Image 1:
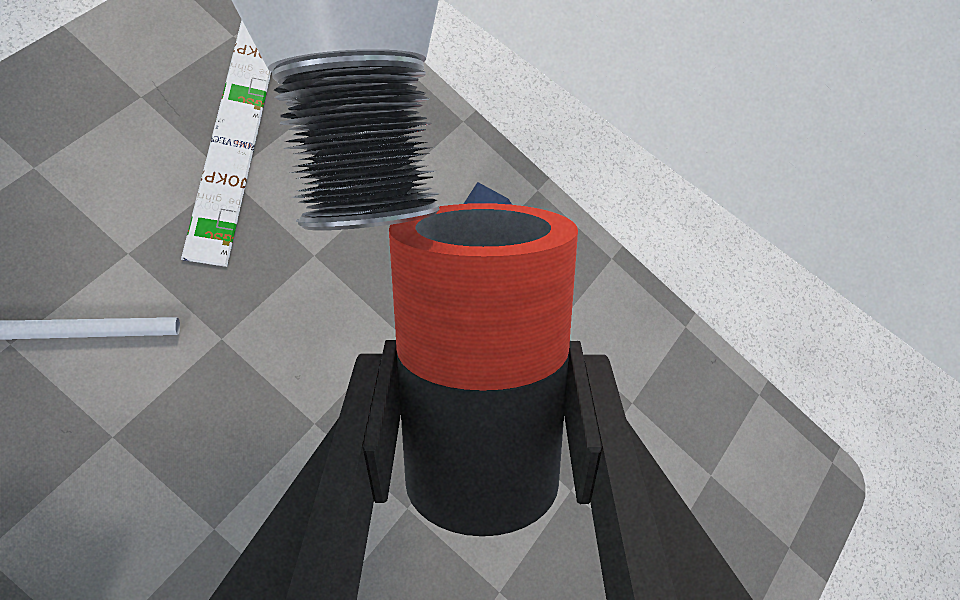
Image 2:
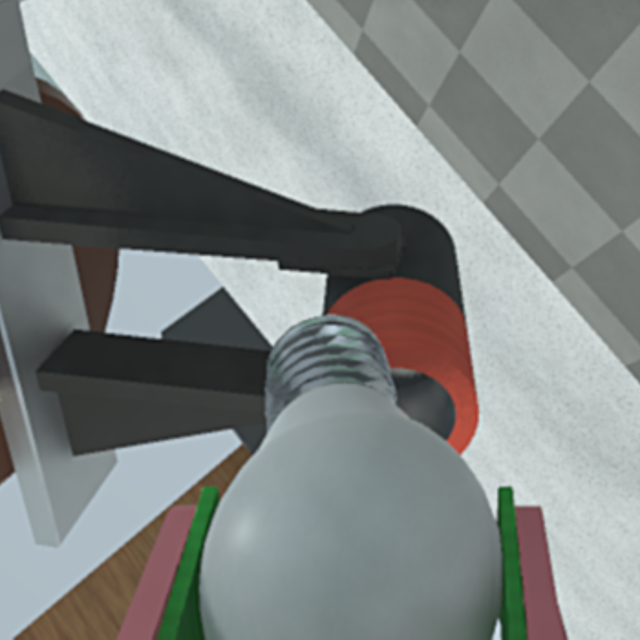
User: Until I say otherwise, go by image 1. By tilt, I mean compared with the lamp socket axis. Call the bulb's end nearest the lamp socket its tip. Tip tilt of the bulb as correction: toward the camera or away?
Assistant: As correction, the tip should be tilted 9° away from the camera.
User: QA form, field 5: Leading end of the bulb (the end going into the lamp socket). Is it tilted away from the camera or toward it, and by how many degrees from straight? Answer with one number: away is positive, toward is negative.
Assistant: -9°
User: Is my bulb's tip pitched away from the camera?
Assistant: No.
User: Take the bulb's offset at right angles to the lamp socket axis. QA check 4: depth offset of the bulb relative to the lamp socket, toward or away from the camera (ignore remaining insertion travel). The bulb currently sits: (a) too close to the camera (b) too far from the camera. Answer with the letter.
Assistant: a
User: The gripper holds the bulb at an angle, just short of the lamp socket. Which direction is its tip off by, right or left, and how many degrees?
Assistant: Right, 4 degrees
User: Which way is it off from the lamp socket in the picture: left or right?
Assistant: Left
